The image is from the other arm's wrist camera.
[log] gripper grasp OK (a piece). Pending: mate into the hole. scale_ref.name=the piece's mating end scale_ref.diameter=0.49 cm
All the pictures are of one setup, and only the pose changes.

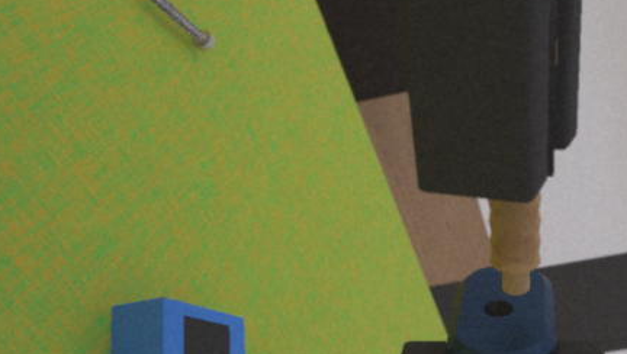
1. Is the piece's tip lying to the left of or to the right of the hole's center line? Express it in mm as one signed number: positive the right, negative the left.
+3.3

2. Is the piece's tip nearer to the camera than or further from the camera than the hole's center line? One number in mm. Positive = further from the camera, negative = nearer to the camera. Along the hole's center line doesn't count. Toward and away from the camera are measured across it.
-1.0
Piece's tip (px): (516, 288)
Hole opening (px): (498, 308)

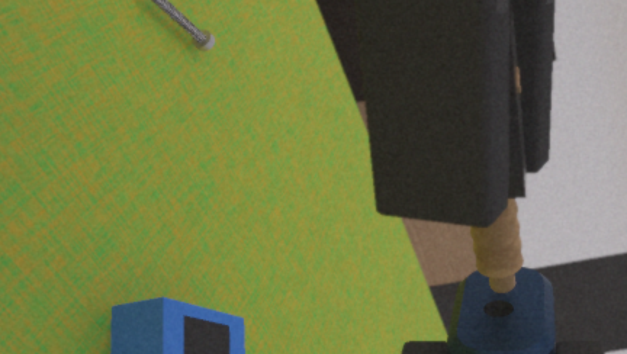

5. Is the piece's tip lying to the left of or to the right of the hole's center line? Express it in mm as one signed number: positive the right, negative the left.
+1.0

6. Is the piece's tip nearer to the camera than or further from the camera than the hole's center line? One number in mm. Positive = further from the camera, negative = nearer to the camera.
+5.5
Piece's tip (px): (502, 284)
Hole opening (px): (498, 308)

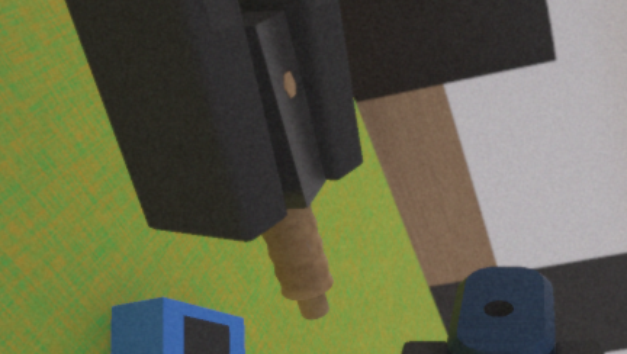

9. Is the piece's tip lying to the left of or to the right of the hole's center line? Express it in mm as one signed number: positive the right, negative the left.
-32.2
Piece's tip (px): (315, 311)
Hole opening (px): (498, 308)

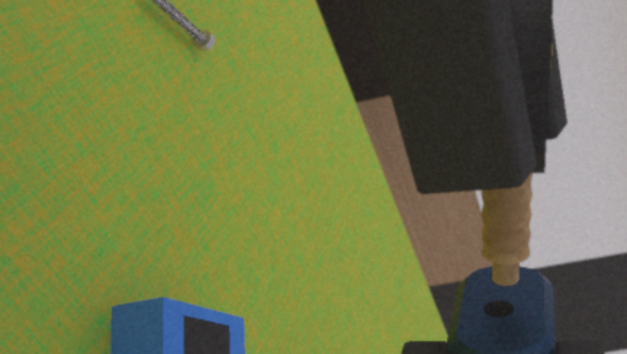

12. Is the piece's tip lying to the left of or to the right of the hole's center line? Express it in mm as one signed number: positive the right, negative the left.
+1.5

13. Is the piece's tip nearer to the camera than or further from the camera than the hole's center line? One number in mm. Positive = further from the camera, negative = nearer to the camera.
+4.0
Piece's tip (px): (505, 279)
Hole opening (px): (498, 308)

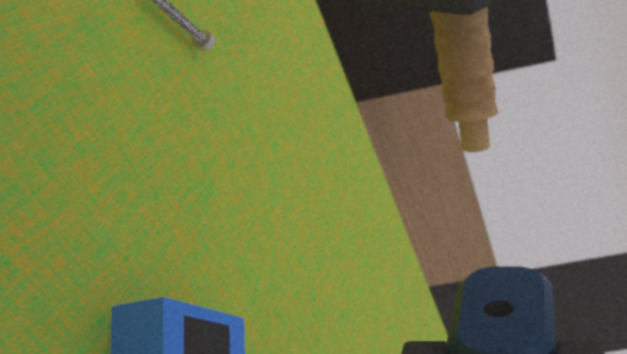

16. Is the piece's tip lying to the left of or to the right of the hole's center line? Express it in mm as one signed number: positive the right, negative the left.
-2.7

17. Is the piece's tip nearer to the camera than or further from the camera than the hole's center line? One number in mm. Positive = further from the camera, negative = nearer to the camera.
+7.8
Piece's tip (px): (476, 147)
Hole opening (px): (498, 308)

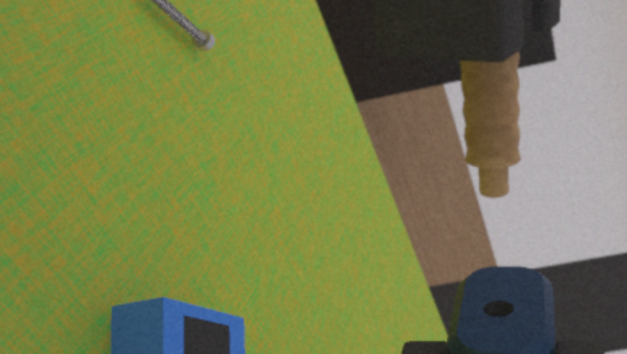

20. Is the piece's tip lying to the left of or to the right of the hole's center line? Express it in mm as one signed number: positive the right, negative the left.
0.0

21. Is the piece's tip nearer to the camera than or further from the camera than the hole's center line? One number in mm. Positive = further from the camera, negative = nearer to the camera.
0.0
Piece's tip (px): (494, 192)
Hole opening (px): (498, 308)

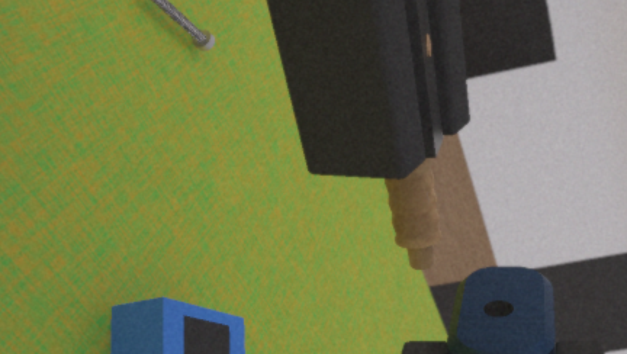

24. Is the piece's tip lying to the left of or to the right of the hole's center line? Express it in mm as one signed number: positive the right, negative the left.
-13.6

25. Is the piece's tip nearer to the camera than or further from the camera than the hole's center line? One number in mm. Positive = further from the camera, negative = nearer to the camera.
+12.3
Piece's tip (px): (422, 264)
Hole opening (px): (498, 308)
